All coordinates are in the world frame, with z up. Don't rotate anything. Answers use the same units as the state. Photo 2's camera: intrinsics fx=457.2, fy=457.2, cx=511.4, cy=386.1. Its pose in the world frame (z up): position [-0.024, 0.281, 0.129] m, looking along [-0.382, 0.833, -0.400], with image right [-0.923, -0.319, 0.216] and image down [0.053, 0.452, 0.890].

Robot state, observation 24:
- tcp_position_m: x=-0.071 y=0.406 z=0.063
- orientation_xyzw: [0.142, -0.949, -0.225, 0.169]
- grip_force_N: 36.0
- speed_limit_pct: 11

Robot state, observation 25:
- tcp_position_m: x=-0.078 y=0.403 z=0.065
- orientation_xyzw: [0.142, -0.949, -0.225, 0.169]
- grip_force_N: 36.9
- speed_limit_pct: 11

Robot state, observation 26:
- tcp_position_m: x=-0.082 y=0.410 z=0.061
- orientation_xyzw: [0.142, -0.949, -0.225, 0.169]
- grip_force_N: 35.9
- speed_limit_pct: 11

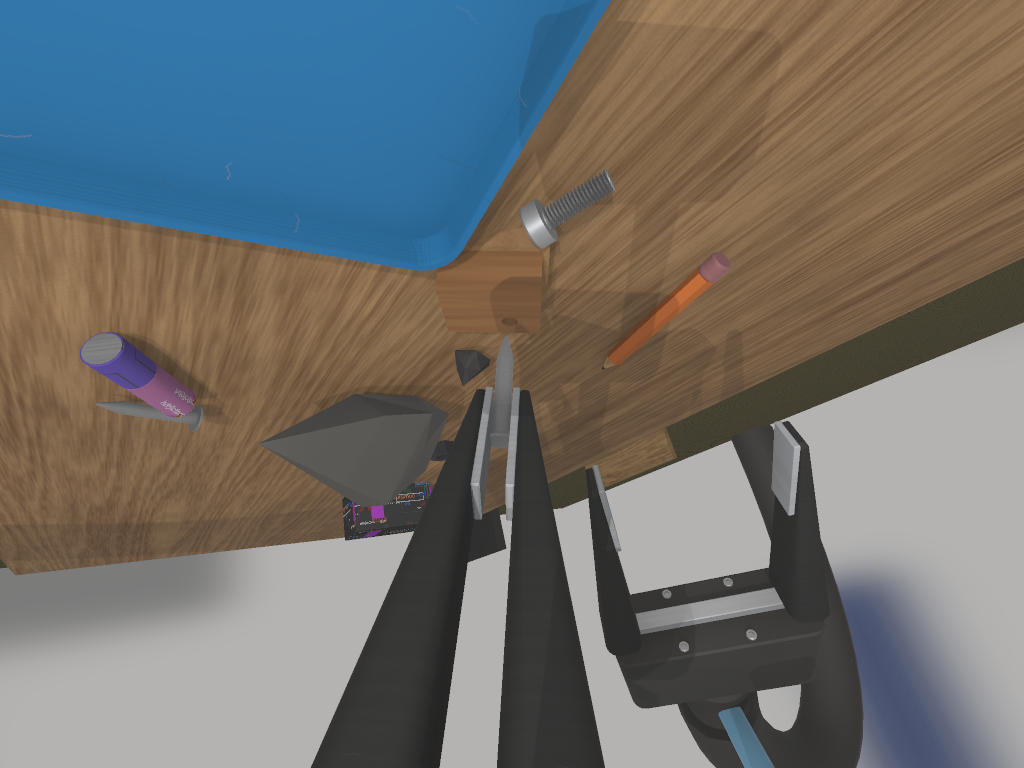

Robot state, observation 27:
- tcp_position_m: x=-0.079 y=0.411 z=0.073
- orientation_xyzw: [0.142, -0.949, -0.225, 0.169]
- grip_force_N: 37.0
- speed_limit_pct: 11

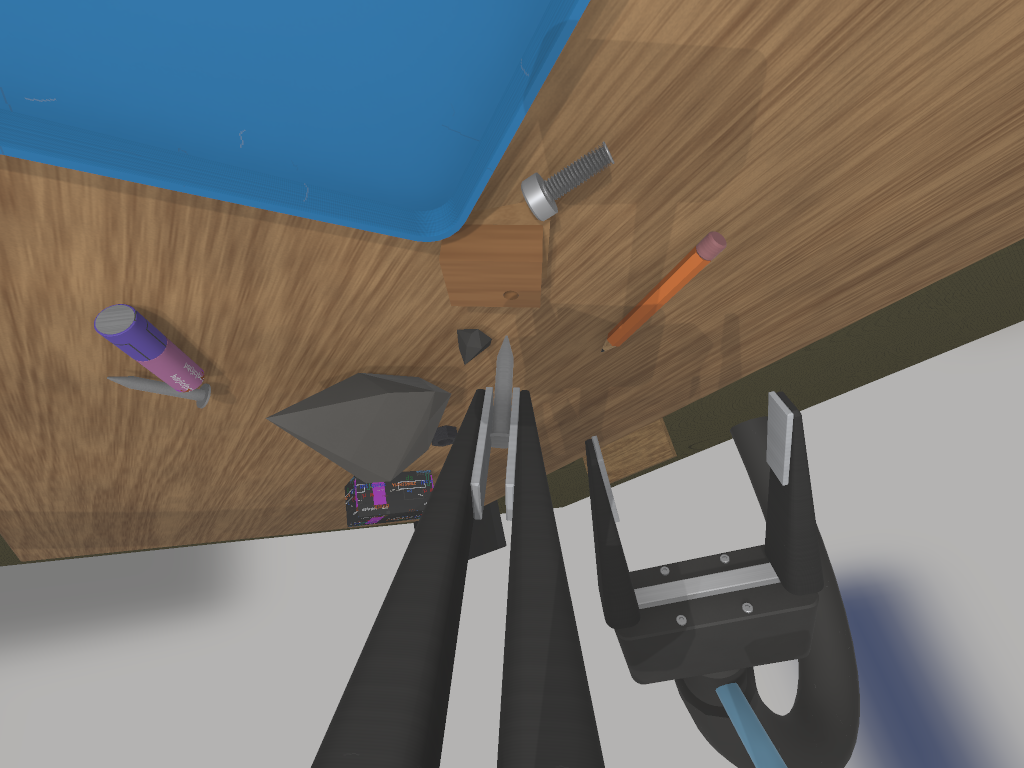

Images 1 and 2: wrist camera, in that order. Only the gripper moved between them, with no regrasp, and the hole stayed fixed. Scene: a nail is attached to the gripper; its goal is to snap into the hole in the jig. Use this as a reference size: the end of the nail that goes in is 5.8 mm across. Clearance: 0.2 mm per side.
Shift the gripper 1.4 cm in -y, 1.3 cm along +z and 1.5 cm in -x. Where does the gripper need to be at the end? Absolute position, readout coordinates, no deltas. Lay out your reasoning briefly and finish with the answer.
Now at x=-0.079 y=0.411 z=0.073
Move by x=-0.015 y=-0.014 z=0.013
x: -0.079 - 0.015 = -0.094
y: 0.411 - 0.014 = 0.397
z: 0.073 + 0.013 = 0.086
Final answer: x=-0.094 y=0.397 z=0.086
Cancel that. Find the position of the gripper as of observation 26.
x=-0.082 y=0.410 z=0.061
